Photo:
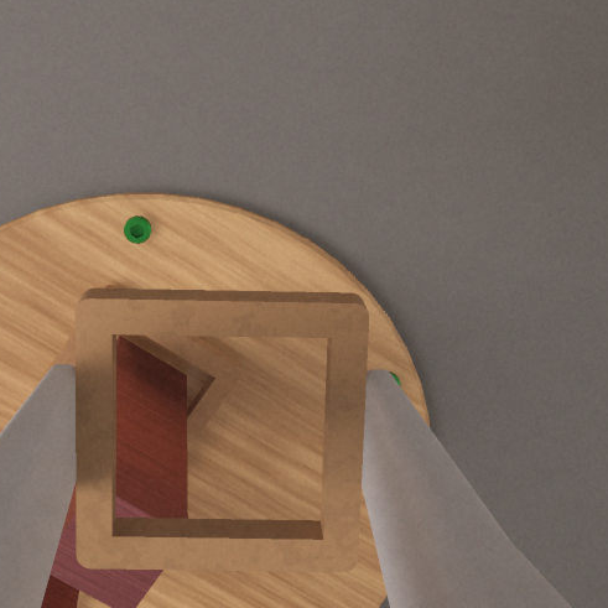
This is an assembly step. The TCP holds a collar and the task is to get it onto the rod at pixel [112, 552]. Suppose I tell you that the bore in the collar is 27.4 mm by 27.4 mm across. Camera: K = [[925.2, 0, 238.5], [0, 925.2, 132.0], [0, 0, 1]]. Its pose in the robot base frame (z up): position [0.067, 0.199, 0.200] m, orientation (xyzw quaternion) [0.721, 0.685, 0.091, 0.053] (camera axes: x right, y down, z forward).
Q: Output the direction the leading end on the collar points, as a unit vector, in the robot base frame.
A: [0.05, 0.05, -1.00]
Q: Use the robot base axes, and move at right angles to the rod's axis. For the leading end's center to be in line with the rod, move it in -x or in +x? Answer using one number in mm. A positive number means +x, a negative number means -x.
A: 36
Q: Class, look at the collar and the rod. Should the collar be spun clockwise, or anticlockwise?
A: clockwise
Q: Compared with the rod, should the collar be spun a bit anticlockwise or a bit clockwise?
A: clockwise
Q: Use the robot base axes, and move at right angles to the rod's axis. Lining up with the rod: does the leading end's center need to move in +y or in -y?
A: -y
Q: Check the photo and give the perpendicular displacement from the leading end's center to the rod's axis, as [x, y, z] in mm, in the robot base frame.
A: [36.4, -18.6, 0.0]
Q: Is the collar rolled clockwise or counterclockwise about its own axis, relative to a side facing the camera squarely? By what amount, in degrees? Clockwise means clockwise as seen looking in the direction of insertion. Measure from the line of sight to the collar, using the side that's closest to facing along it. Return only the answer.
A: 0 deg
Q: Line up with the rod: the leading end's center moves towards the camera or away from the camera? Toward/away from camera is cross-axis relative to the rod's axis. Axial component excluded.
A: away
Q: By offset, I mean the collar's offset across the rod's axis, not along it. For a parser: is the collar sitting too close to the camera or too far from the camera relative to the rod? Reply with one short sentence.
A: It is too close to the camera.
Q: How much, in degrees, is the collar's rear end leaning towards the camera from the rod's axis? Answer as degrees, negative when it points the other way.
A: 2
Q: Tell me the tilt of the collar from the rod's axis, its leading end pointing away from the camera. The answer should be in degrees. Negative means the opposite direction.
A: 2
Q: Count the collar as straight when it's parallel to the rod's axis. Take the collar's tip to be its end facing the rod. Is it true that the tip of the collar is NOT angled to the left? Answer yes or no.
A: yes
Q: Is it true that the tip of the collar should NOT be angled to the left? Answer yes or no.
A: no
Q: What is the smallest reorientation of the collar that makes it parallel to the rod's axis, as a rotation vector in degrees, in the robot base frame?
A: [-3, 3, 0]
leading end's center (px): (220, 423)
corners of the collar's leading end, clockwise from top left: (80, 287), (364, 292), (353, 552), (81, 548)
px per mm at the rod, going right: 6.1
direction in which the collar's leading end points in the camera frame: [-0.01, -0.16, 0.99]
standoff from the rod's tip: 26 mm
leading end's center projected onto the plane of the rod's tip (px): (213, 340)
